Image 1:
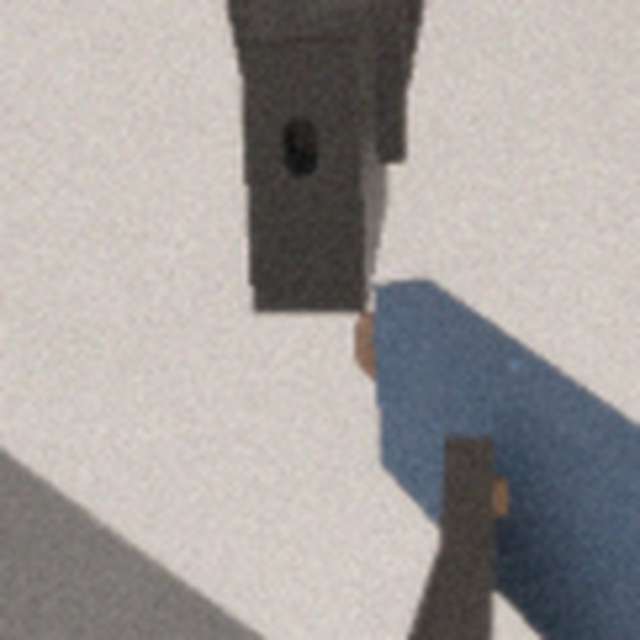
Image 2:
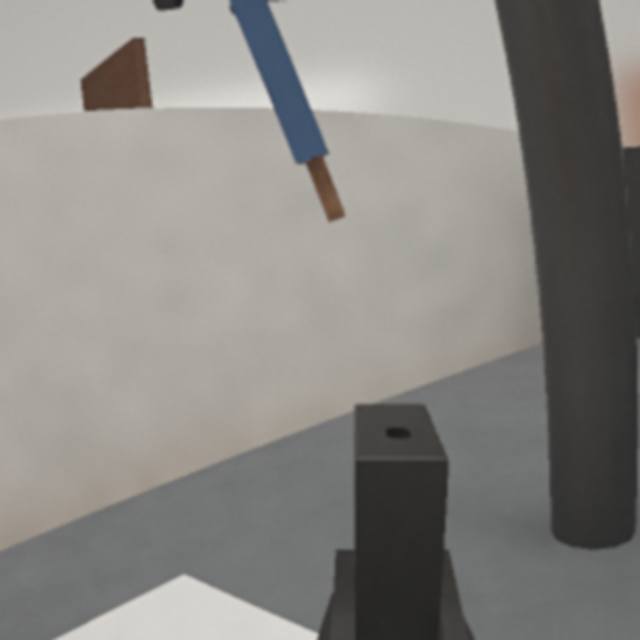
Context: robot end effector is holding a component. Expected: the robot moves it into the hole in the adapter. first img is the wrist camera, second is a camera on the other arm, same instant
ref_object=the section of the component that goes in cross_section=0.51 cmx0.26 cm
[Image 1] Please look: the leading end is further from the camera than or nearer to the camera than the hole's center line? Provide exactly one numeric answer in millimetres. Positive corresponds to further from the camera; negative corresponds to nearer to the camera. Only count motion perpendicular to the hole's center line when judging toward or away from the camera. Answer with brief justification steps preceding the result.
Image 1: leading end at (369, 341), hole at (300, 147)
Image 2: leading end at (337, 218), hole at (398, 432)
Let g be the gap along the axis, d the offset away from image 1's camera, and s the offset to the right in image 1
s ≈ 10.2 mm
In image 1 it looks 12.5 mm out along the axis: 0.28 g + 0.95 d - 0.1 s = 12.5
In image 2 it looks 29.5 mm out along the axis: 0.96 g + 0.27 d + 0.06 s = 29.5
Solving: g = 28.4 mm, d = 5.8 mm
So: 5.8
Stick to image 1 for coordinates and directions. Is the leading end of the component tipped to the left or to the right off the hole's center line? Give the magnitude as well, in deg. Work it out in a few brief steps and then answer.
Leading end at (369, 341)
30 mm back along its center line: (501, 459)
If it were straight, that would be at (340, 514)
The difference has a component of 141.6 px to the right
At about 15.47 px/mm, that's 141.6 / 15.47 = 9.2 mm
Its rear end leans asin(9.2 / 30) = 18° that way, so its leading end points to the left
So: left, 18°
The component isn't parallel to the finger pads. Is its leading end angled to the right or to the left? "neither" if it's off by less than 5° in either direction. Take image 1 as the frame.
left
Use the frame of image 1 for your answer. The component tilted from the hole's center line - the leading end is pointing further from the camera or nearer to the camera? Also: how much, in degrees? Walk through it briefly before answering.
Leading end at (369, 341)
30 mm back along its center line: (501, 459)
If it were straight, that would be at (340, 514)
The difference has a component of 79.9 px nearer to the camera
At about 13.92 px/mm, that's 79.9 / 13.92 = 5.7 mm
Its rear end leans asin(5.7 / 30) = 11° that way, so its leading end points further from the camera
So: further, 11°
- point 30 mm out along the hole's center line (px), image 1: (261, 249)
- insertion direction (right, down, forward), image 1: [-0.02, -0.35, 0.94]
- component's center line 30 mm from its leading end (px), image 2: (259, 24)
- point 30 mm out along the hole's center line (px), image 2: (401, 205)
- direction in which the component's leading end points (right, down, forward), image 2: [0.35, 0.83, 0.43]
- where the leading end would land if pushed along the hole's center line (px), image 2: (338, 416)
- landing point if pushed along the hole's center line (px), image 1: (388, 231)
